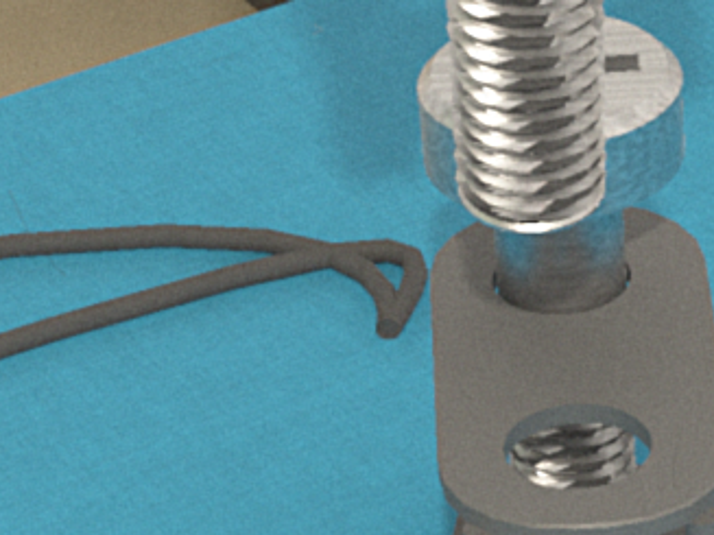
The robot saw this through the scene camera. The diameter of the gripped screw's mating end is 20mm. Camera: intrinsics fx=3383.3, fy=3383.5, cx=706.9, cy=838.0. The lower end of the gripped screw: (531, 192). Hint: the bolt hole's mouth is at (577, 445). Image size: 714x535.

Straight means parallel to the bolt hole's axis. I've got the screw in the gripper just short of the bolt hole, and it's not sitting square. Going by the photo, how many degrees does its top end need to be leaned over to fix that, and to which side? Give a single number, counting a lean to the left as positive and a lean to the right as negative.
2°
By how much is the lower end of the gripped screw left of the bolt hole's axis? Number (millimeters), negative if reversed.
+4.1
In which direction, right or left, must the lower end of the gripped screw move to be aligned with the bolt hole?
Right
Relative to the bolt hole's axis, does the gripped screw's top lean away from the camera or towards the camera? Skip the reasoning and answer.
Towards
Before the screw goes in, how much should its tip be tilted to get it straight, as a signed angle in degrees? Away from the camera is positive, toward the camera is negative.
-7°
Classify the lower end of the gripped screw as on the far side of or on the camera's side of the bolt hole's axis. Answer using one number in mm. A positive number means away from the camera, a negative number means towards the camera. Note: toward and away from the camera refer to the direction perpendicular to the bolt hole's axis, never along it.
-1.0
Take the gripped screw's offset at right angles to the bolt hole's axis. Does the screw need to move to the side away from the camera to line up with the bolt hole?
Yes
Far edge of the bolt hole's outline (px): (575, 403)
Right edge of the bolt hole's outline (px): (651, 441)
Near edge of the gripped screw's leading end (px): (533, 234)
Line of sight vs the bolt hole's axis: 56°
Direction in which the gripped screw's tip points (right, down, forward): [-0.01, 0.67, 0.74]
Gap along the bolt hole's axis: 41.2 mm
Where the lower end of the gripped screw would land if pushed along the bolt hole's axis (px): (548, 451)
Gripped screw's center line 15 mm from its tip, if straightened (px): (525, 89)
